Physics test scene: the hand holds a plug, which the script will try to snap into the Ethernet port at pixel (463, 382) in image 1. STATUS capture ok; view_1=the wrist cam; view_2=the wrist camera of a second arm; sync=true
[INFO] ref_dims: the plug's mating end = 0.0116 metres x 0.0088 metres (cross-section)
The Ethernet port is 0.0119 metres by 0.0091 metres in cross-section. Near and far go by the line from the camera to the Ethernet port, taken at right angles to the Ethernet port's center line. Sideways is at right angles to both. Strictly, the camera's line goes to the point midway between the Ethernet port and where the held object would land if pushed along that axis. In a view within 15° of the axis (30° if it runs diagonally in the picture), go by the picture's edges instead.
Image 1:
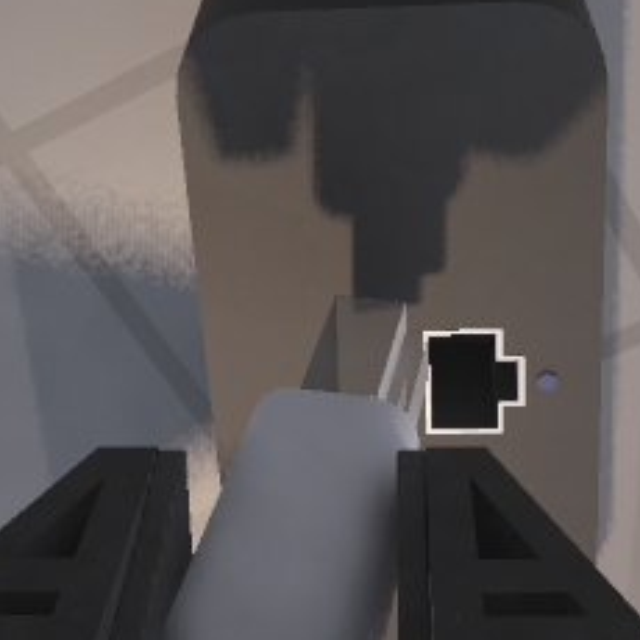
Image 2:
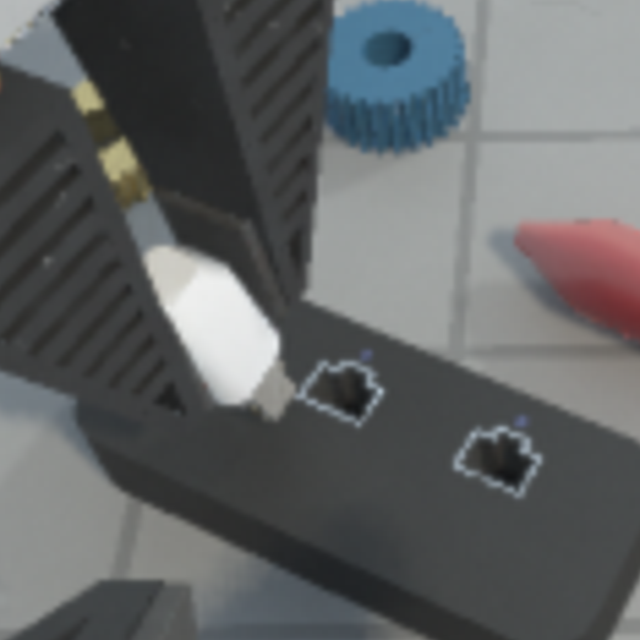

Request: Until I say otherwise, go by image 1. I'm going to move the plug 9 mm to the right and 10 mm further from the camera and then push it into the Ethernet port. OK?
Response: No. Tilt the plug's tail end 11° to the right, pivoting on its leading end. Then make that move, and push it straight in.

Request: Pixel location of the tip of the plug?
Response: [372, 347]

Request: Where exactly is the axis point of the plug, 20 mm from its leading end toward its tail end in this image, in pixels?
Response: [324, 494]

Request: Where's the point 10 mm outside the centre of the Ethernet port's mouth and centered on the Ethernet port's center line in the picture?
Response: [468, 447]

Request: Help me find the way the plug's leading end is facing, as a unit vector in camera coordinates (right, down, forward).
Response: [0.20, -0.41, 0.89]

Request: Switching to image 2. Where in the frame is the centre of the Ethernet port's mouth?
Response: [340, 393]

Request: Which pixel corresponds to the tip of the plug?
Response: [258, 392]

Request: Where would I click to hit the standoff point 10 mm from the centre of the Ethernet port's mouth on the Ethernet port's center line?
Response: [331, 362]

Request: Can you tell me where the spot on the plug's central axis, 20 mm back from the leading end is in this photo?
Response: [220, 347]

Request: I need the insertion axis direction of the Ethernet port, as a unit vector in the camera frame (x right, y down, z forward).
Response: [-0.01, 0.64, 0.77]

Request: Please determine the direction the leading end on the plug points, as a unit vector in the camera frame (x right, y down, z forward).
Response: [0.06, 0.50, 0.87]

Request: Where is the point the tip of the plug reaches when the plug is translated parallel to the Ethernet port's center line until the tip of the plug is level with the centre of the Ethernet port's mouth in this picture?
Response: [266, 412]

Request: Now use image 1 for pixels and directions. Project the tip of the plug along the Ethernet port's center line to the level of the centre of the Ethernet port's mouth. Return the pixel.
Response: [372, 306]
